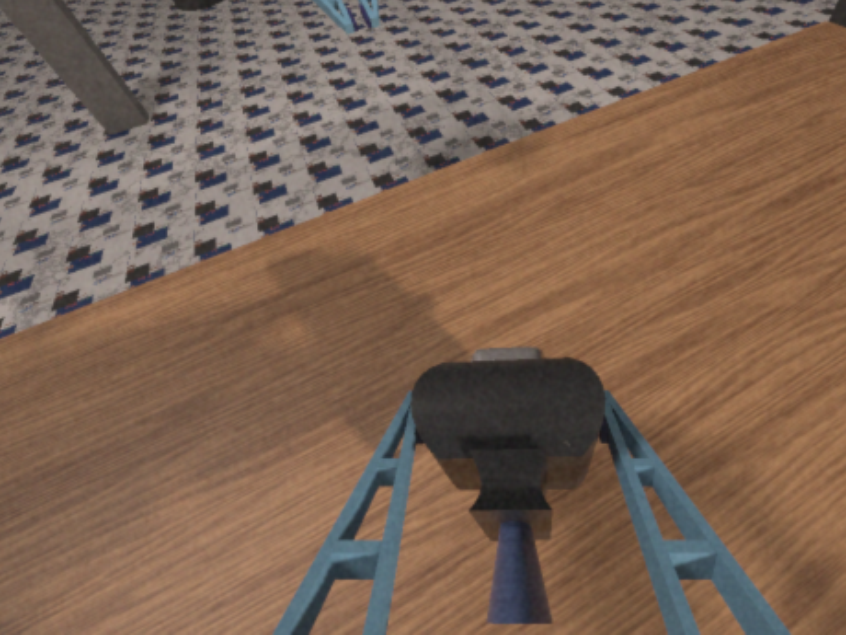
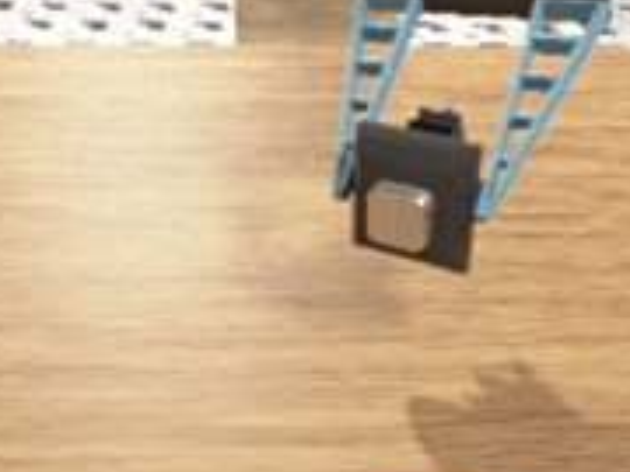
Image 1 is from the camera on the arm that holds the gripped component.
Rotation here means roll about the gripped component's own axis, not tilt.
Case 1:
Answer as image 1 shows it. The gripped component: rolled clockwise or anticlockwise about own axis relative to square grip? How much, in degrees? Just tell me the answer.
anticlockwise, 5.9°
